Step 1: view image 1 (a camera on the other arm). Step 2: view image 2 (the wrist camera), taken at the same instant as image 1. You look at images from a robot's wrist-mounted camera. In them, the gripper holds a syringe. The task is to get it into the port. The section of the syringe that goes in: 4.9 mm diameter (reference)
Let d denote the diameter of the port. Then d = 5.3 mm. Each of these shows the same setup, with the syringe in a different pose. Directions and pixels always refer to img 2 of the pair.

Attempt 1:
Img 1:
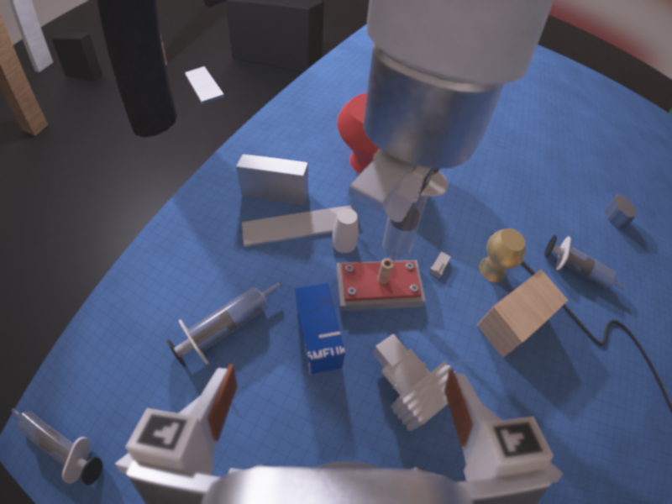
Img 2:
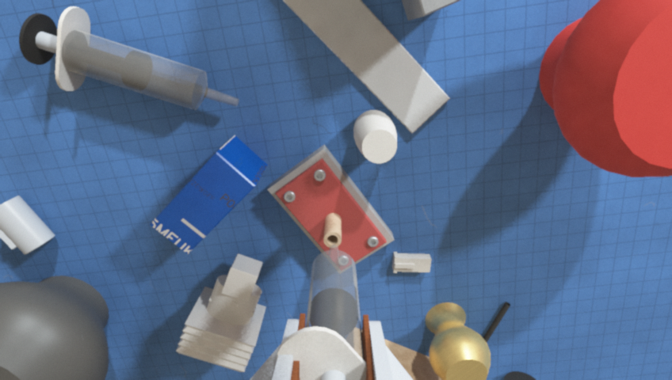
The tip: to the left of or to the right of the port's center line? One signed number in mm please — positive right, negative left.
0.8
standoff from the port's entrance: 3.0 mm

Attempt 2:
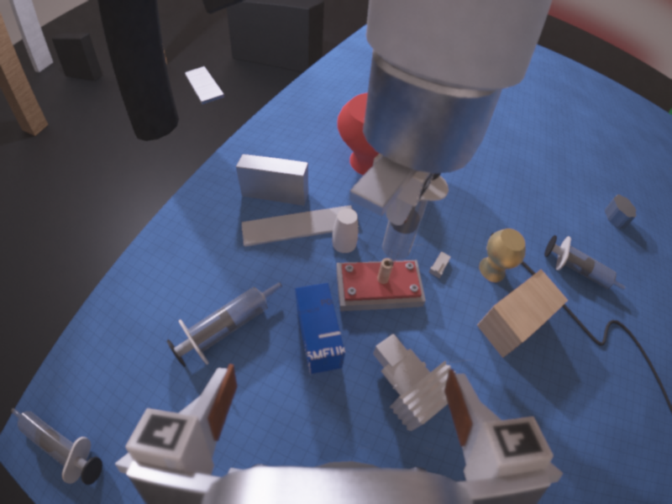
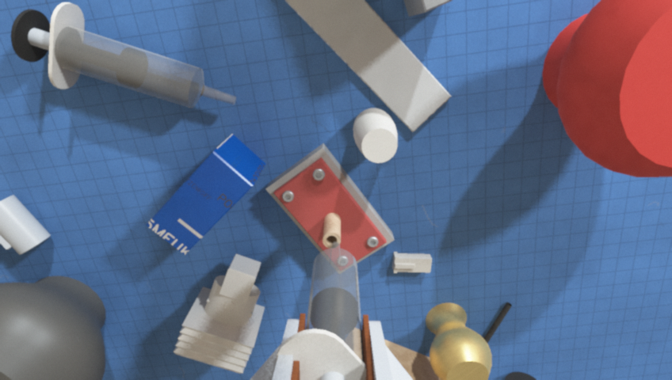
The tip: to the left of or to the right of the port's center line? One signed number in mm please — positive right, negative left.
1.9
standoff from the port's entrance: 0.2 mm

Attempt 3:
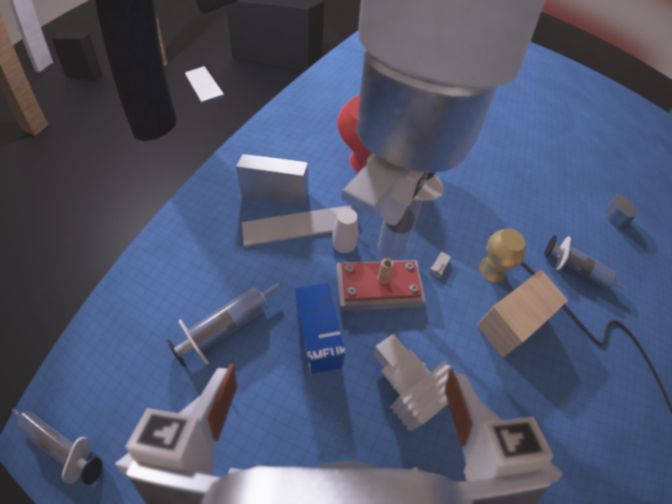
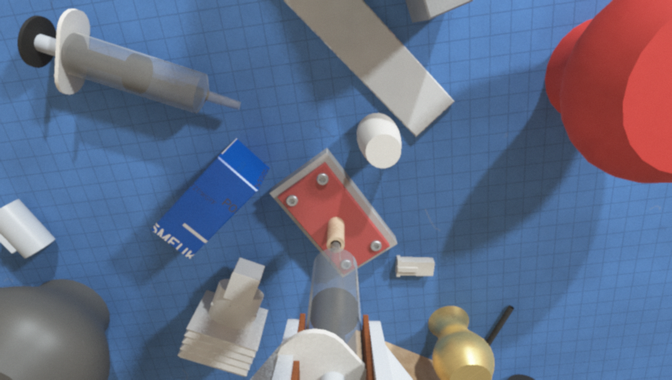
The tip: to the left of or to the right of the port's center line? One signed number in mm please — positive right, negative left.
0.0
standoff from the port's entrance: 0.4 mm

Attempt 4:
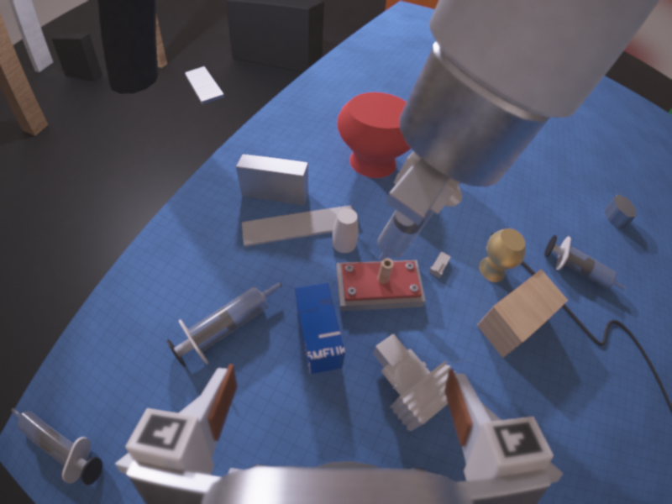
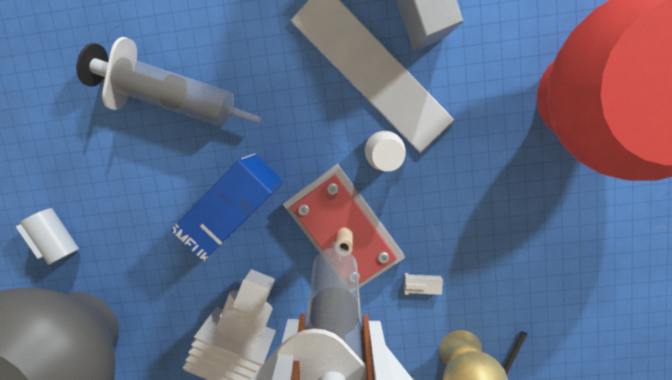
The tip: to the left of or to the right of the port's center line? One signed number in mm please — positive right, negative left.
-4.0
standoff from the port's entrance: 7.2 mm

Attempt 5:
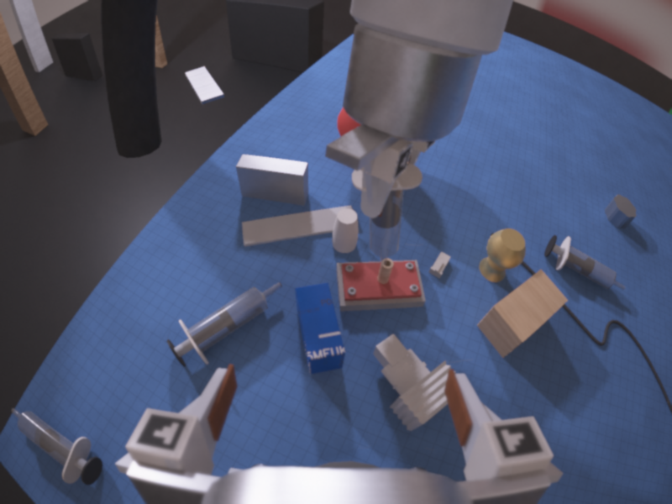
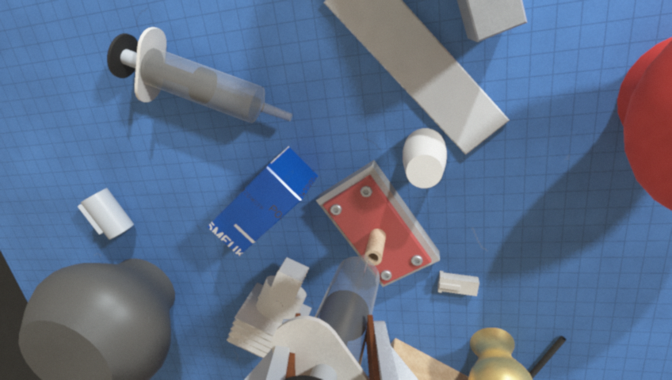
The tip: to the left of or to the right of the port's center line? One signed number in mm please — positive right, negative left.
-4.1
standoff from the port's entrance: 4.0 mm
